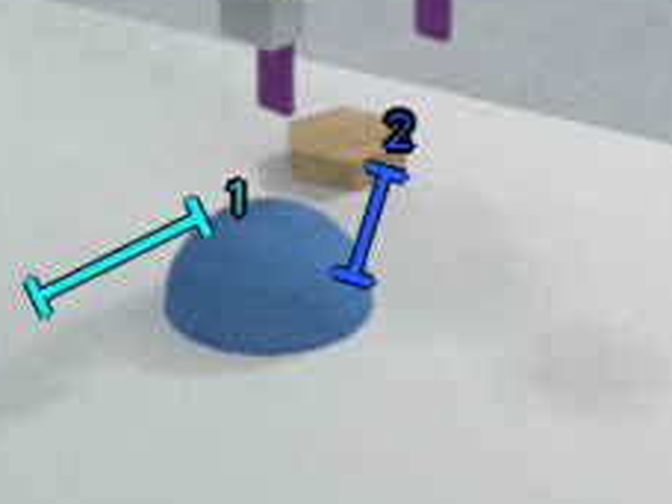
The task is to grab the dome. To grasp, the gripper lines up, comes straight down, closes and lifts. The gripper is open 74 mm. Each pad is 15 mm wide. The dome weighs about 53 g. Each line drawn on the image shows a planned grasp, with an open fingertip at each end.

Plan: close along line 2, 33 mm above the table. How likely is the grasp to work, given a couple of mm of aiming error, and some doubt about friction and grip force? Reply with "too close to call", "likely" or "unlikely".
unlikely
